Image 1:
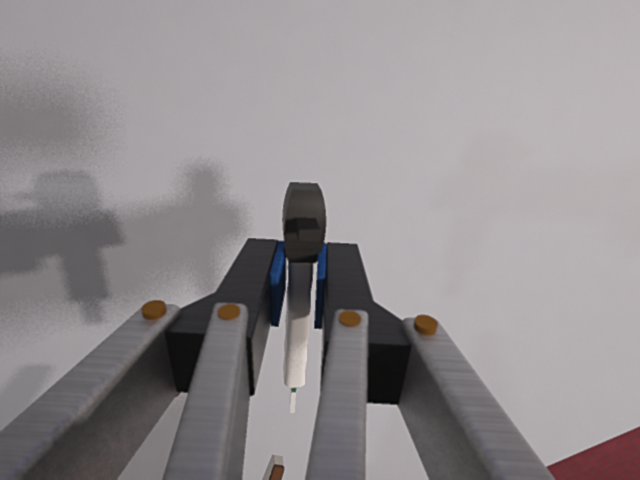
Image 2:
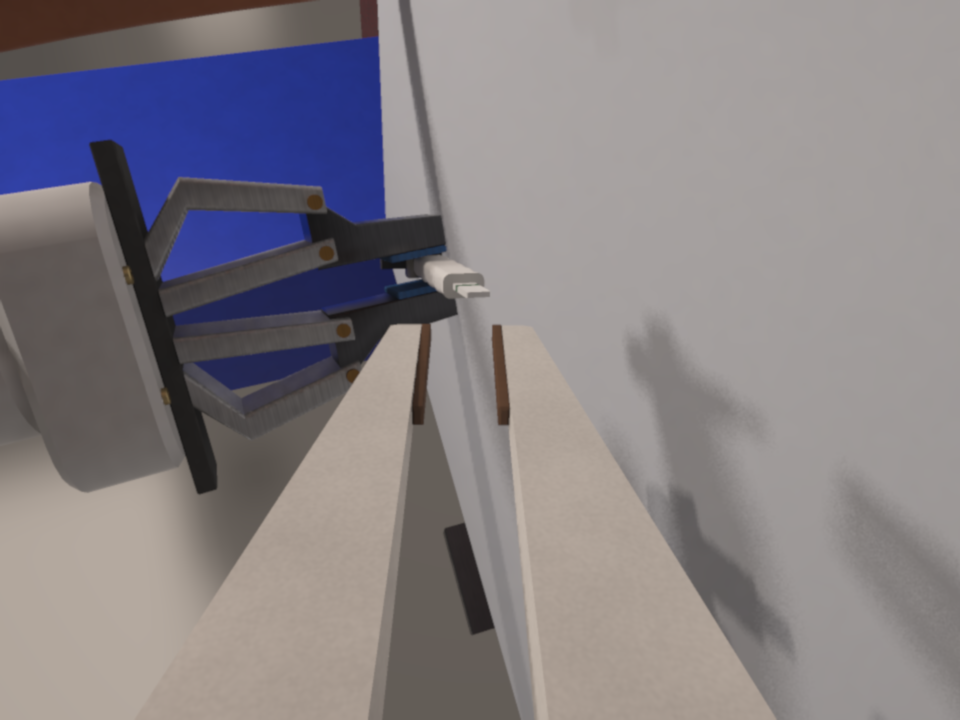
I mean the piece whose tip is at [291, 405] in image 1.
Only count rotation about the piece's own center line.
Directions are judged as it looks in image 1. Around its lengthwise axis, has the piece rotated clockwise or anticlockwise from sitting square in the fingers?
anticlockwise
